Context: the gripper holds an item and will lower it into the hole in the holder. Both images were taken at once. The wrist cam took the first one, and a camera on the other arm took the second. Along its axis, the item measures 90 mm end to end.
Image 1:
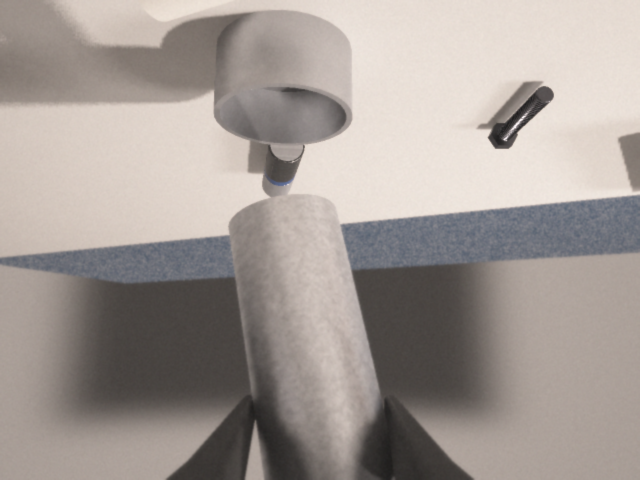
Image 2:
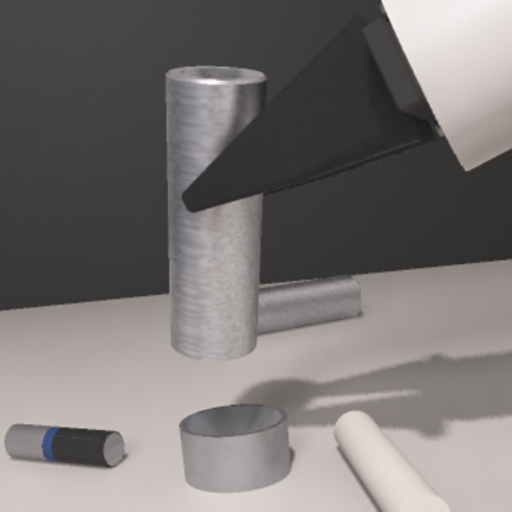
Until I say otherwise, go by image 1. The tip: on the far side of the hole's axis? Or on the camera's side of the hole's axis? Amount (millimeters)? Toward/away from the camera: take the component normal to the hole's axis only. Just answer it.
4 mm to the far side
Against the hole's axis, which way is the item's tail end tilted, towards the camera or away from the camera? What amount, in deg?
11.5° towards
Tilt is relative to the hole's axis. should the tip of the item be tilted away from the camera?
no
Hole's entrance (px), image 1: x=283, y=118
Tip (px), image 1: x=283, y=221
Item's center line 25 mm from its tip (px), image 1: x=299, y=305
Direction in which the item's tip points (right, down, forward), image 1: [-0.20, -0.91, 0.37]
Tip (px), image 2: x=213, y=341
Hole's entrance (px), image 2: x=233, y=419
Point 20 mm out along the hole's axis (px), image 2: x=227, y=366
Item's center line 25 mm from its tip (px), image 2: x=214, y=275
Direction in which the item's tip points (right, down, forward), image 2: [-0.04, 0.87, 0.49]
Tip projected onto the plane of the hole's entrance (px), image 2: x=221, y=419
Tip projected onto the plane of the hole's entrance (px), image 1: x=284, y=125
